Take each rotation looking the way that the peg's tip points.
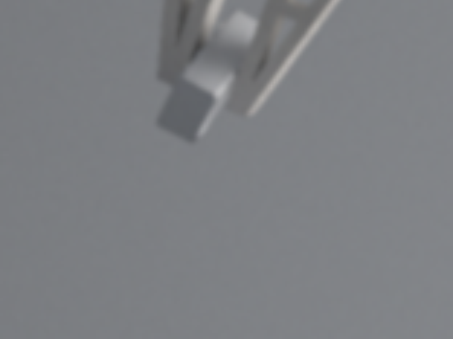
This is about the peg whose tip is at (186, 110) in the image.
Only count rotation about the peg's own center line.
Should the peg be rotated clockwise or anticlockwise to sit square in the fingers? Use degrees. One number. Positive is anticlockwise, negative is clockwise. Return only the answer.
-8
